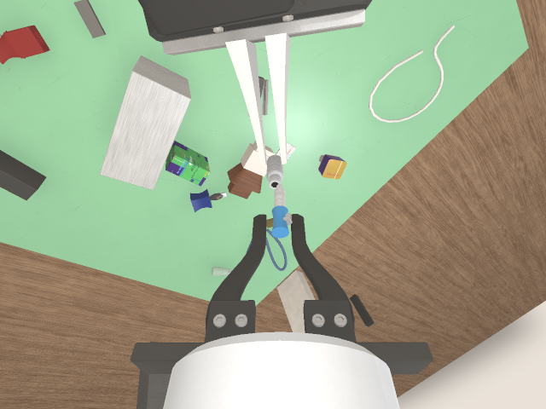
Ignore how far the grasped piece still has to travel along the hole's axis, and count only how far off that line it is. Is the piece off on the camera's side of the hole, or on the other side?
the camera's side
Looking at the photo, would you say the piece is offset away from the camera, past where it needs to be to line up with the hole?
No
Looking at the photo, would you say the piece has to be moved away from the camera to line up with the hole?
Yes
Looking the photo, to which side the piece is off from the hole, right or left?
Right
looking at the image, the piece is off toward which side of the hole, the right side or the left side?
the right side
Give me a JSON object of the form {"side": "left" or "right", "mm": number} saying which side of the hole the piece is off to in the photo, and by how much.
{"side": "right", "mm": 2.7}
